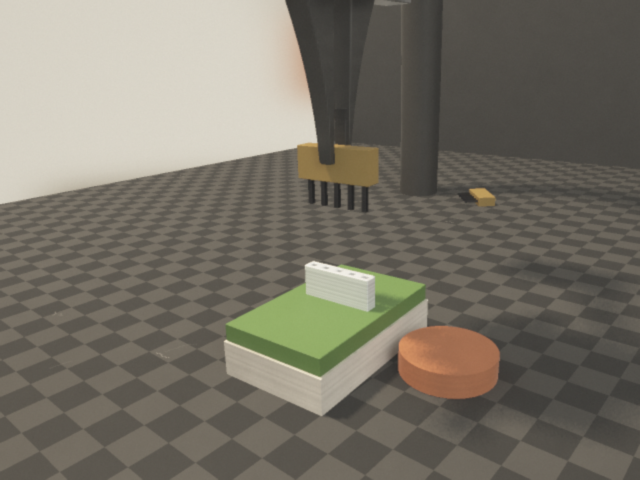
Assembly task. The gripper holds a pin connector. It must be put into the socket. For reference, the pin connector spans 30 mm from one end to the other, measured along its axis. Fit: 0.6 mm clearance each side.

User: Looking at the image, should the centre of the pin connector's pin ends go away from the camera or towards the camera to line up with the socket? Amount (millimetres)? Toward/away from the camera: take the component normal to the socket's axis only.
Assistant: 0 mm
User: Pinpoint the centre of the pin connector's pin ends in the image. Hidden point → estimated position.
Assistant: (337, 207)
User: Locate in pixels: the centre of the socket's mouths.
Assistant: (338, 270)
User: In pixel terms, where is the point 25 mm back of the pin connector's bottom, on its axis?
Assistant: (336, 156)
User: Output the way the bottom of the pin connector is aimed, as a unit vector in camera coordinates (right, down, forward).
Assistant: [0.03, 0.95, 0.31]
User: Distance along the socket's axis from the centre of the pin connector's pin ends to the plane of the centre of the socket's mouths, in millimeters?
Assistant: 33 mm
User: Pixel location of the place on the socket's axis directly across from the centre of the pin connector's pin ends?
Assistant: (337, 207)
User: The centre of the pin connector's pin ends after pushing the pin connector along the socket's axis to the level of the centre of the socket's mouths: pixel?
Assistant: (338, 270)
